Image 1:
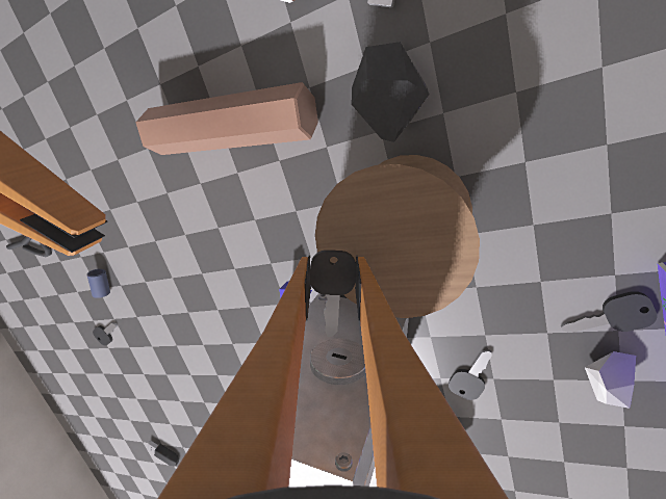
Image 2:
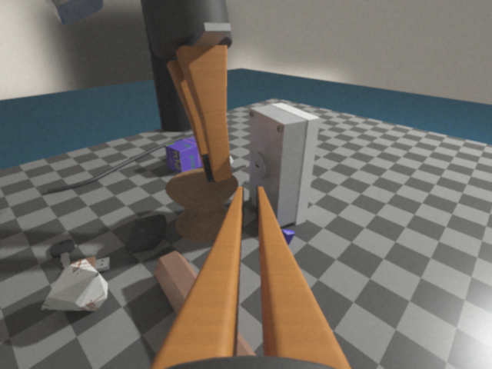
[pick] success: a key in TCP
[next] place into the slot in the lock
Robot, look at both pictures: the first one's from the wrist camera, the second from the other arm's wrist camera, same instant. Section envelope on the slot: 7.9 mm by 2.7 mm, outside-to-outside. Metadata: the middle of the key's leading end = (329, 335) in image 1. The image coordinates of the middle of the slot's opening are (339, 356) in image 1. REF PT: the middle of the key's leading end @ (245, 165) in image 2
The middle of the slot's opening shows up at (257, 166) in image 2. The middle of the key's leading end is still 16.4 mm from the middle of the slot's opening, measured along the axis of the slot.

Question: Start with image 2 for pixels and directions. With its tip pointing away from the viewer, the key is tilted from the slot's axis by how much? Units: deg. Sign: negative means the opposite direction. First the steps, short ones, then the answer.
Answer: If it were straight, the key would be seen about 65° from end-on
It's seen about 69° from end-on
Its rear end leans 69 - 65 = 4° away from the viewer, so its tip points toward the viewer
Final answer: -4
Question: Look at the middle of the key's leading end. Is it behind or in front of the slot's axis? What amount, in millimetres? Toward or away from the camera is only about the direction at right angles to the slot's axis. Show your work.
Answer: Image 2: tip at (245, 165), slot at (257, 166)
Image 1: tip at (329, 335), slot at (339, 356)
Let g be the gap along the axis, d the offset away from image 2's camera, and s the offset downward in image 2
s ≈ -3.3 mm
In image 2 it looks 12.0 mm out along the axis: 0.89 g + 0.46 d = 12.0
In image 1 it looks -4.8 mm across the axis (right is positive): 0.98 d - 0.19 s = -4.8
Solving: g = 16.3 mm, d = -5.5 mm
Final answer: In front, 5.5 mm
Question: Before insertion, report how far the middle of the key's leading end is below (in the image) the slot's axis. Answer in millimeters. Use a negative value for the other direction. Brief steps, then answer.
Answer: Tip at (245, 165), slot at (257, 166)
Gap along the axis ≈ 16.4 mm
Pushed straight in, it lands at (258, 162)
Its miss has a component of 3.0 px toward the top of the picture
Scale that way ≈ 0.92 px/mm
Offset = 3.0 / 0.92 = 3.3 mm
Final answer: -3.3
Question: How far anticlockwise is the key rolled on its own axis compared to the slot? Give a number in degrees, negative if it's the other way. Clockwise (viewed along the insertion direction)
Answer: 21
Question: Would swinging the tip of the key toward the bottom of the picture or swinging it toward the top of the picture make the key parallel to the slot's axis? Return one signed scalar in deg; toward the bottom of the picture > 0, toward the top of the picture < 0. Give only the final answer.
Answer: 7
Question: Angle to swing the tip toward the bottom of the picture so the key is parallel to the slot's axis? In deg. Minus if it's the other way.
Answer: 7
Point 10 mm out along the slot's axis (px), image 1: (339, 340)
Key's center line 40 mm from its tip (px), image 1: (333, 257)
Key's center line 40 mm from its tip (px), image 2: (210, 179)
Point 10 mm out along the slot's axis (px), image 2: (249, 168)
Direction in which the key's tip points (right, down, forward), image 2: [0.87, -0.36, 0.35]
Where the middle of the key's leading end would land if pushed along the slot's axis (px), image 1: (329, 361)
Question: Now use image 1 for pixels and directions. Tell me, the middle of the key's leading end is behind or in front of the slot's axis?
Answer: In front
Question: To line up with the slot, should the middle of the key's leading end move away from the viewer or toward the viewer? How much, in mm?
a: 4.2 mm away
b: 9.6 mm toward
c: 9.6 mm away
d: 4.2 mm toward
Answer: a
